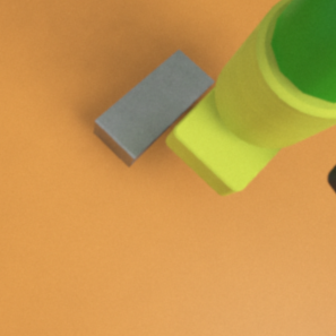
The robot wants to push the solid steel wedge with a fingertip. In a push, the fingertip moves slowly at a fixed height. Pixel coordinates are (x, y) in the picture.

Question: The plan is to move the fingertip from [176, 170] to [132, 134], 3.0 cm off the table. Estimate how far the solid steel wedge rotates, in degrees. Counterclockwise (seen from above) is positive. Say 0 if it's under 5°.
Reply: -17

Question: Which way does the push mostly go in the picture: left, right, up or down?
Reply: left
